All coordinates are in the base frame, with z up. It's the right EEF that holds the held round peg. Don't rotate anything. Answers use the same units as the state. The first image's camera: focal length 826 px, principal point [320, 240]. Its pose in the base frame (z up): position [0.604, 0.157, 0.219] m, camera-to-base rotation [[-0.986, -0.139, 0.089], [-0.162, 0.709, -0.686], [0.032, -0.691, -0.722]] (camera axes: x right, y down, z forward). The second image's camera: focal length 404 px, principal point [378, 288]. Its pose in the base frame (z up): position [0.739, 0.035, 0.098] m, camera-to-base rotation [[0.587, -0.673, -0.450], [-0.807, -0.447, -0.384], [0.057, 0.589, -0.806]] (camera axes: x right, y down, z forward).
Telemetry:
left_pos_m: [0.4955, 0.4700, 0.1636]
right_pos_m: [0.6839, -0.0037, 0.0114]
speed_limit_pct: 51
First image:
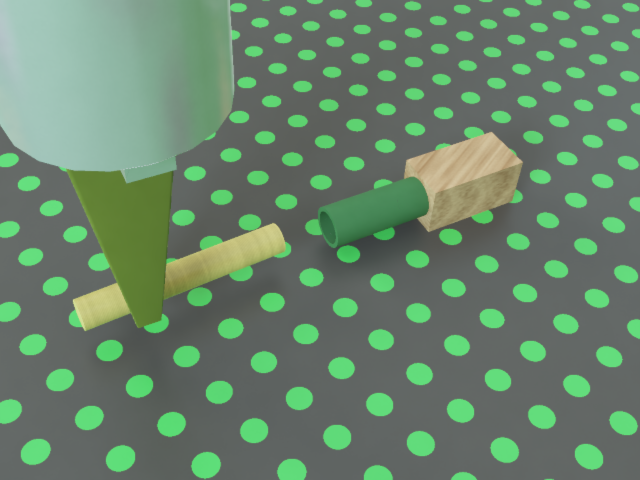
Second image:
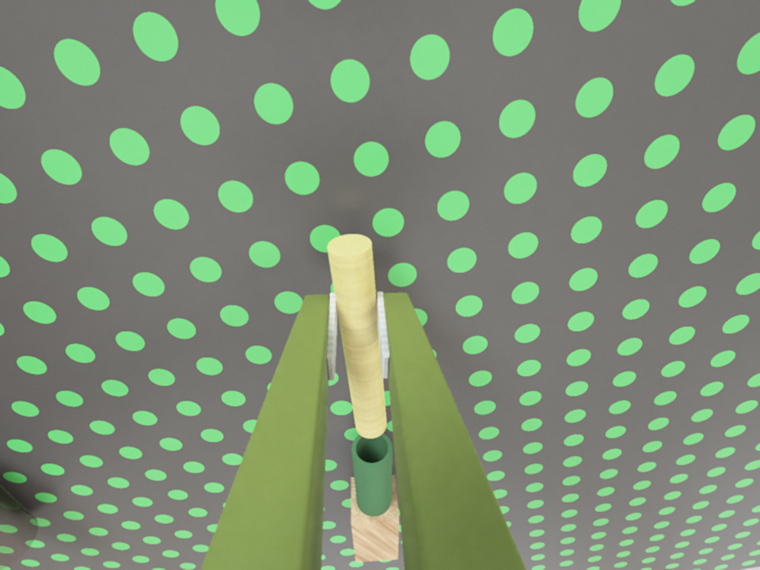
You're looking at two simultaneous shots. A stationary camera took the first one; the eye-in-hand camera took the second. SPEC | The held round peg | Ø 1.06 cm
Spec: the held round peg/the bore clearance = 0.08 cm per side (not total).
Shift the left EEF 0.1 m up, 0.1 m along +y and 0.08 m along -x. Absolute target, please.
[0.4155, 0.5700, 0.2636]

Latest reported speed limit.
51%

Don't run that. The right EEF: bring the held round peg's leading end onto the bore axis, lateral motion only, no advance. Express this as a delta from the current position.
[0.0000, 0.0000, -0.0035]
